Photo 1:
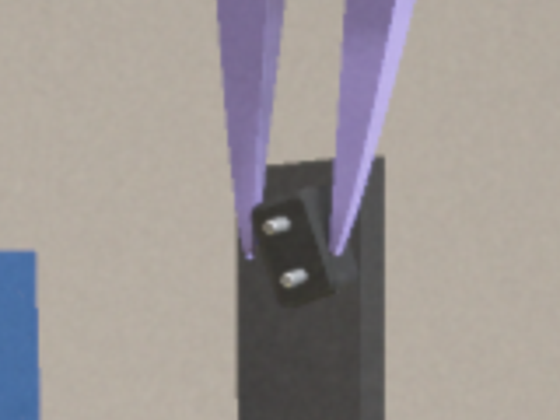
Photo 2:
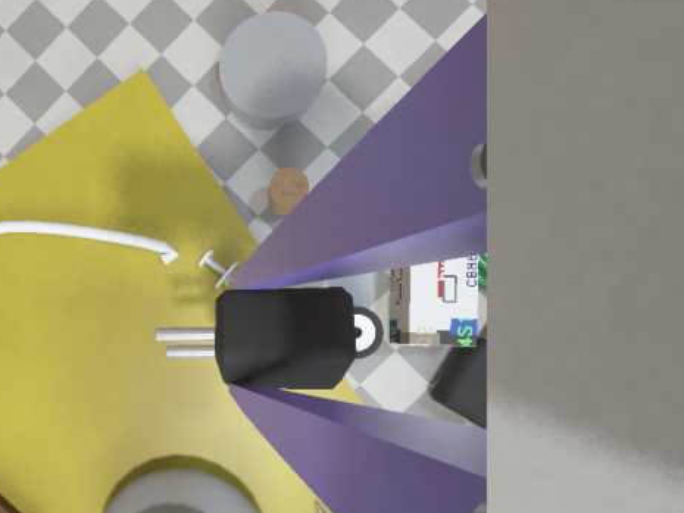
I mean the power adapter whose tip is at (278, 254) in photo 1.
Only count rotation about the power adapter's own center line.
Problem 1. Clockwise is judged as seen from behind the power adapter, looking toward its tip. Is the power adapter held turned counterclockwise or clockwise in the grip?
Clockwise
